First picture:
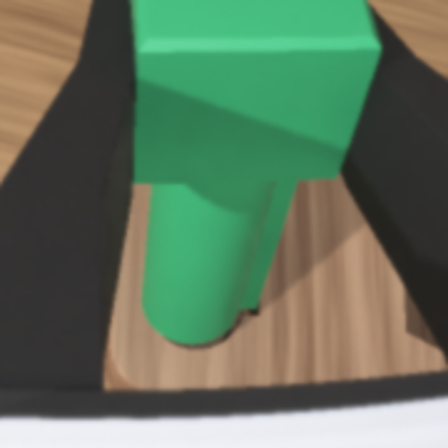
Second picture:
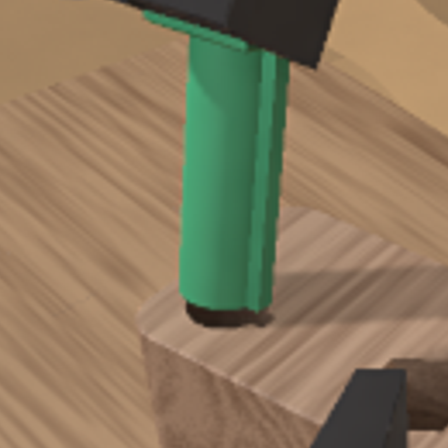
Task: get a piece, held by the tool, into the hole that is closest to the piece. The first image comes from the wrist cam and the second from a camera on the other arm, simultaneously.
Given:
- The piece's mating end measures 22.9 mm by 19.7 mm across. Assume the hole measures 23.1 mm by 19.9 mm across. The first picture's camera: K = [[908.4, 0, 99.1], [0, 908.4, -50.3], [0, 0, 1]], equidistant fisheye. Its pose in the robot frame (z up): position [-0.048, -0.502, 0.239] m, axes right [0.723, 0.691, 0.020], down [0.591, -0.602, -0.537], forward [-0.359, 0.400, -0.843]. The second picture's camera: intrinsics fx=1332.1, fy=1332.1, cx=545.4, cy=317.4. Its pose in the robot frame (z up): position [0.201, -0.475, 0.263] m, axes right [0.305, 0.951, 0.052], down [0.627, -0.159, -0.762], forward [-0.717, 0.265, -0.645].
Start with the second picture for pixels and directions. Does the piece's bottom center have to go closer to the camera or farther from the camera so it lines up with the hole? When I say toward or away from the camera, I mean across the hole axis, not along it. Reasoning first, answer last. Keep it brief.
The second picture: bottom at [220, 292], hole at [227, 302]
The first picture: bottom at [190, 301], hole at [196, 302]
Let g be the gap along the axis, d the offset away from the second picture's camera, and s the offset to the right in the second picture
s ≈ -1.2 mm
In the second picture it looks 2.5 mm out along the axis: 0.78 g + 0.63 d = 2.5
In the first picture it looks -1.2 mm across the axis (right is positive): -0.98 d + 0.2 s = -1.2
Solving: g = 2.4 mm, d = 1.0 mm
Answer: Closer
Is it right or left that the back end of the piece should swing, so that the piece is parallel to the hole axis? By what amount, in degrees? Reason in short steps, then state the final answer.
Bottom at [220, 292]
50 mm back along its center line: [232, 92]
If it were straight, that would be at [196, 113]
The difference has a component of 38.9 px right
At about 4.68 px/mm, that's 38.9 / 4.68 = 8.3 mm
Its back end leans asin(8.3 / 50) = 10° that way, so its bottom points left
Answer: Left, 10°
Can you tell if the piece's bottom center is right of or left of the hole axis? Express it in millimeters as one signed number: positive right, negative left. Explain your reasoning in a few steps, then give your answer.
Bottom at [220, 292], hole at [227, 302]
Gap along the axis ≈ 2.5 mm
Pushed straight in, it lands at [222, 301]
Its miss has a component of 5.3 px left
Scale that way ≈ 4.27 px/mm
Offset = 5.3 / 4.27 = 1.2 mm
Answer: -1.2
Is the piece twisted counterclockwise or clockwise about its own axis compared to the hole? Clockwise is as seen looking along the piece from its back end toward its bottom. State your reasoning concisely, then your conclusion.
Across its bottom, its midline runs from [185, 278] to [256, 307]
Matched to the hole, that would run from [187, 278] to [255, 308]
So it's rolled about 3° counterclockwise
Answer: Counterclockwise
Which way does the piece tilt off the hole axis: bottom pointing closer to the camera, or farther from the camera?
Closer
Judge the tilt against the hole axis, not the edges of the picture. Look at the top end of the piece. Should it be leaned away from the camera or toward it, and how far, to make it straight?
Toward the camera, 12 degrees
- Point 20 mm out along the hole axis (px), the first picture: [209, 282]
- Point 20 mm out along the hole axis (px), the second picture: [218, 236]
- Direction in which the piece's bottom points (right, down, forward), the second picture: [-0.16, 0.89, 0.44]
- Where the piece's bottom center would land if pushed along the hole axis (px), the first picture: [188, 303]
